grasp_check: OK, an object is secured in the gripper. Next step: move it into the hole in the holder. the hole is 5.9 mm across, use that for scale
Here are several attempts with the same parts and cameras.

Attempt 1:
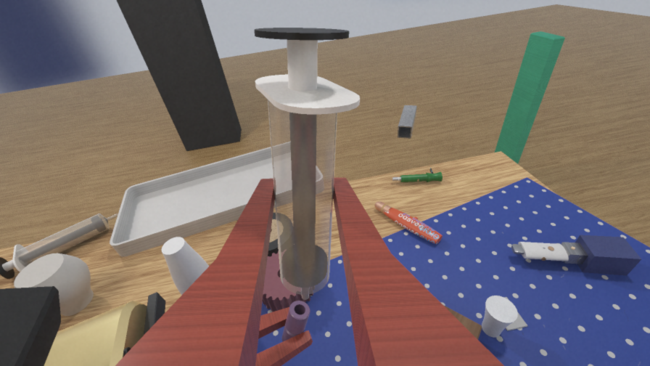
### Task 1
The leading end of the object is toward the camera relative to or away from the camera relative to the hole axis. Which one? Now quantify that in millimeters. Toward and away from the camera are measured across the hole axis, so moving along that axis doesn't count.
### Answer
toward, 7.8 mm
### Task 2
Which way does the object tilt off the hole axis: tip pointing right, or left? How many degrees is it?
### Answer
right, 11.1°
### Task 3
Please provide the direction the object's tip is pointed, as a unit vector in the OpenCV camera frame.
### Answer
[-0.02, 0.87, 0.50]

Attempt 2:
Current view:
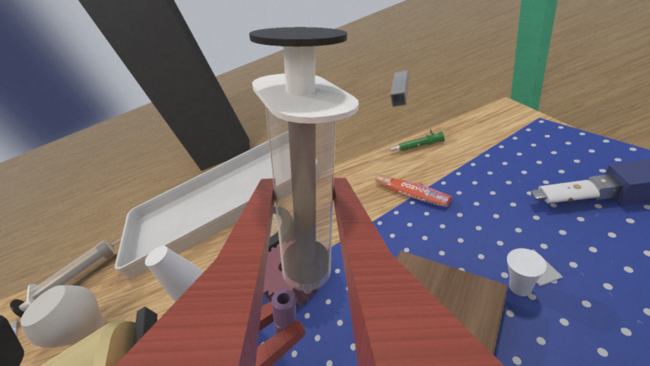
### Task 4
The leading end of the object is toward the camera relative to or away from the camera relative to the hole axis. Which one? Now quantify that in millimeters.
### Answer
away, 2.9 mm
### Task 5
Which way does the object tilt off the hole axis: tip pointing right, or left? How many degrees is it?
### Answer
right, 1.2°
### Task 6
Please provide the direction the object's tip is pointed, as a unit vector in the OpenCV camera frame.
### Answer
[0.00, 0.84, 0.55]

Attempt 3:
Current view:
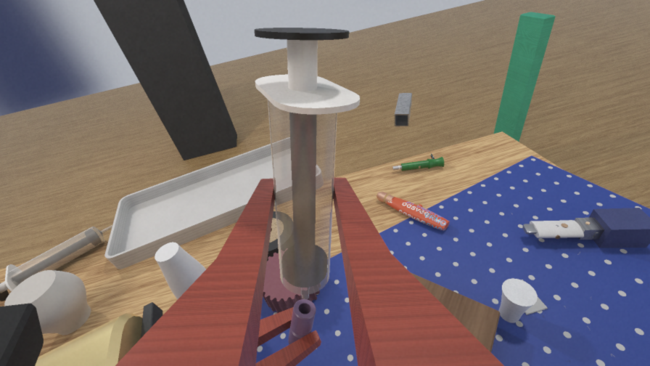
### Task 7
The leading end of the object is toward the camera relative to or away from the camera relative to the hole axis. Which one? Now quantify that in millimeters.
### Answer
toward, 1.0 mm
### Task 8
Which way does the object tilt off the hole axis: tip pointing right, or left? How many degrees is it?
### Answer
right, 7.5°
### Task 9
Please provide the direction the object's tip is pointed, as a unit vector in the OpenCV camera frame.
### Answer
[-0.02, 0.87, 0.50]

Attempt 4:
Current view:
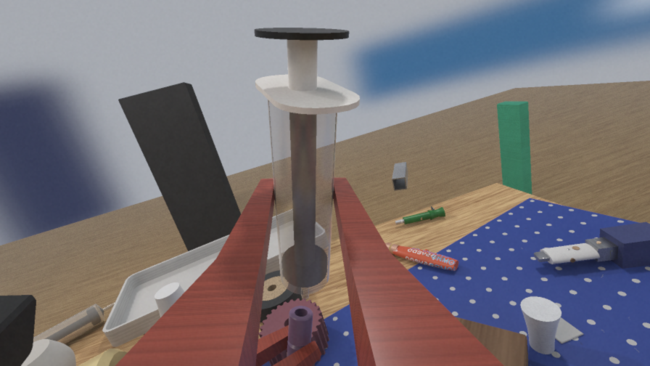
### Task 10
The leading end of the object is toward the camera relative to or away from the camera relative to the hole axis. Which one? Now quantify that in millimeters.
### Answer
away, 1.1 mm
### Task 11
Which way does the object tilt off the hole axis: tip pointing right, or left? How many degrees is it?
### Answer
right, 2.9°
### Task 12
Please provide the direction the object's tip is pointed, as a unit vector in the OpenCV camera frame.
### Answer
[-0.02, 0.87, 0.50]

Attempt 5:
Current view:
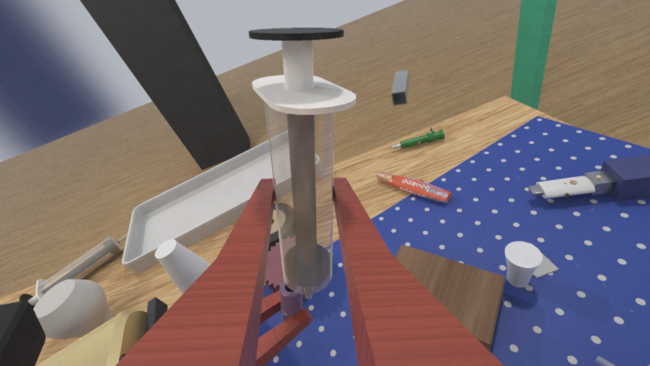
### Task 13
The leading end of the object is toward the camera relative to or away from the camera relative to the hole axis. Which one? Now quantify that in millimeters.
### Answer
toward, 6.5 mm
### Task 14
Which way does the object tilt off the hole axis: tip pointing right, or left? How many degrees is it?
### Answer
right, 1.6°
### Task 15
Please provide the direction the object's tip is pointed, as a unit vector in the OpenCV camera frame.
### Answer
[0.01, 0.87, 0.50]

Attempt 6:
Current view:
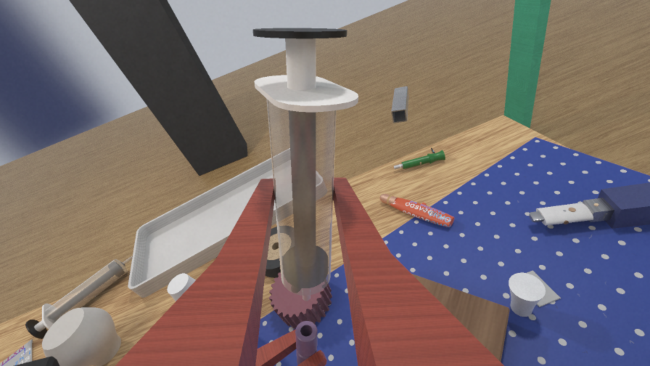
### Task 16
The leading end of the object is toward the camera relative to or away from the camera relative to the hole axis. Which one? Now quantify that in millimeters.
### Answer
away, 0.5 mm
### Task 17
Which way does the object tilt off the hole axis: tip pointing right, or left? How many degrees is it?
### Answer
right, 0.3°
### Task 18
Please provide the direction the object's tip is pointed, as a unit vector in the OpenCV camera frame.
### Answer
[-0.01, 0.87, 0.48]
